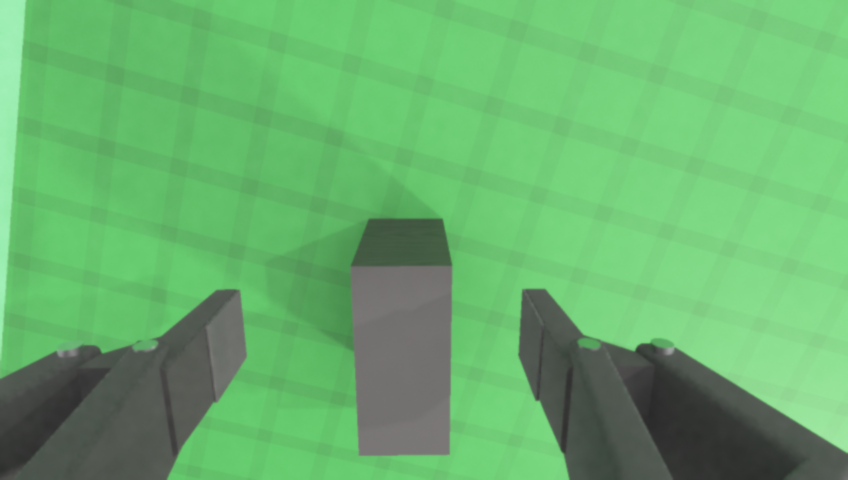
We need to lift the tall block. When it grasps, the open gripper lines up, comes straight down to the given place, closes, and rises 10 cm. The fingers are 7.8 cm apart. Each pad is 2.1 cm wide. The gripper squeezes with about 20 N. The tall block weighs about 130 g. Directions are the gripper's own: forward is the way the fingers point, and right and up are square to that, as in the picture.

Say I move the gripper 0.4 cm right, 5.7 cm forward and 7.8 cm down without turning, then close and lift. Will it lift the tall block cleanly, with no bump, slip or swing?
No

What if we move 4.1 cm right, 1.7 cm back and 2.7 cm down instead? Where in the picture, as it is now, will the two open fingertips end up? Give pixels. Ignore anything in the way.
(388, 446) and (681, 444)

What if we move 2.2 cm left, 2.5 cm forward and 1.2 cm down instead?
(203, 324) and (437, 323)
